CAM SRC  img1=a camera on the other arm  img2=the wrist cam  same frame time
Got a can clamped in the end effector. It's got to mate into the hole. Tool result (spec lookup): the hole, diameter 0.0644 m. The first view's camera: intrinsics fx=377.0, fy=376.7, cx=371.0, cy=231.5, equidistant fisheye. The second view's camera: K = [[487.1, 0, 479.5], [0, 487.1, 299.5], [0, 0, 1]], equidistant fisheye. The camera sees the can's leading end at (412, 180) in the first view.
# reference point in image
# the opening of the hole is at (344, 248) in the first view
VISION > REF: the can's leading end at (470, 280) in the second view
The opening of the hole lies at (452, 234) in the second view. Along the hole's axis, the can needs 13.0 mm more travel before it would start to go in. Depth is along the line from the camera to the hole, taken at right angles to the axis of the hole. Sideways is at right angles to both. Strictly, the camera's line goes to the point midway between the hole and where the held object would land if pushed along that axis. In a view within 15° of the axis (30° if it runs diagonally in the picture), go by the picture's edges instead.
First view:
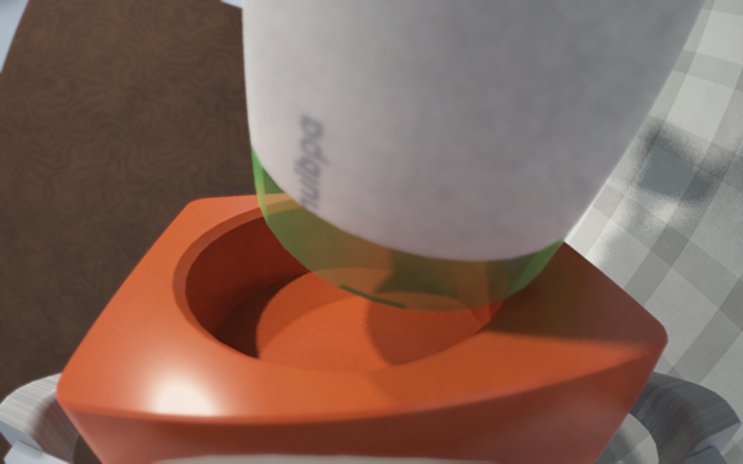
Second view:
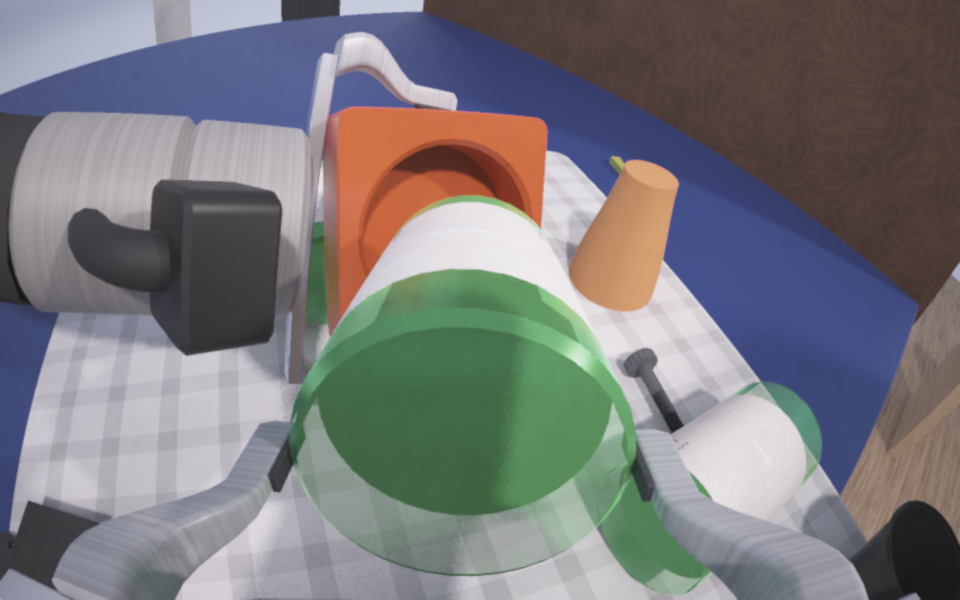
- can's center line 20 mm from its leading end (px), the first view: (436, 90)
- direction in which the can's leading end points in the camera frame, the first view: [-0.13, 0.64, 0.75]
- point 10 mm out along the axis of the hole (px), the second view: (463, 239)
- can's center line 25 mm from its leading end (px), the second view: (468, 309)
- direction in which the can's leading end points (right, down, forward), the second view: [0.00, -0.37, 0.93]
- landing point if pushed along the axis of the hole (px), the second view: (454, 271)
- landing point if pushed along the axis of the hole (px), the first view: (409, 240)
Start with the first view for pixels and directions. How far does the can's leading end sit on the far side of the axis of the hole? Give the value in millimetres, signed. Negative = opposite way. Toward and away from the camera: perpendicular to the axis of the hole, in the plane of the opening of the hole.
+3.7
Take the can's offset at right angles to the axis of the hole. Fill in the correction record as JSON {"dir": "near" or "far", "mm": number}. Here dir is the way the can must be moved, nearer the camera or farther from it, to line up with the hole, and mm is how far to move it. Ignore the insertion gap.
{"dir": "near", "mm": 3.7}
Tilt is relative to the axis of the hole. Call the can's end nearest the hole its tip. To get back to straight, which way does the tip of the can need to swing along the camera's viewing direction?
Toward the camera
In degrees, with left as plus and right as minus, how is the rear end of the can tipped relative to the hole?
-8°
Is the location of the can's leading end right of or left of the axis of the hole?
right
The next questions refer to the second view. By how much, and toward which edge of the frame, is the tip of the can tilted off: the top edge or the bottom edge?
16° toward the top edge
